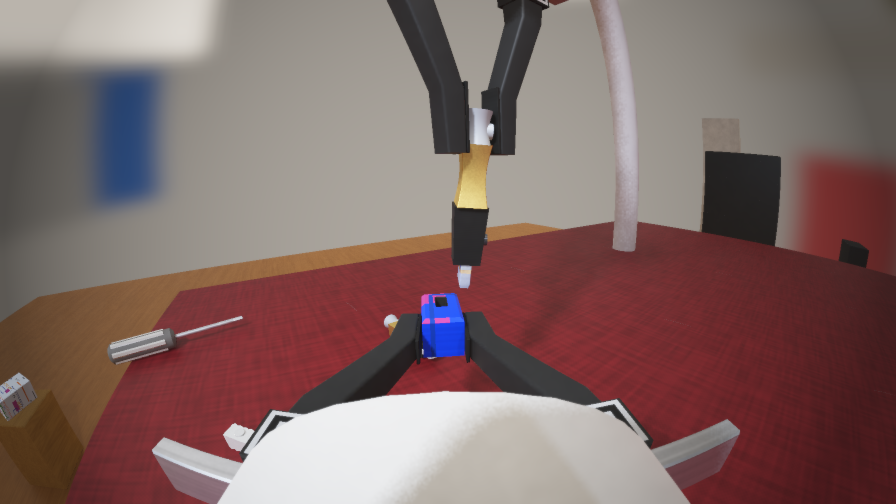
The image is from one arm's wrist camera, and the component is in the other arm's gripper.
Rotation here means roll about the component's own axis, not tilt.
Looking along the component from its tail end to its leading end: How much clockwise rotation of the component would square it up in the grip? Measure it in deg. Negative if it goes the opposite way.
-30
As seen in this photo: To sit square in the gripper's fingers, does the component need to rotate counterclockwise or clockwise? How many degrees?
Counterclockwise, 30°
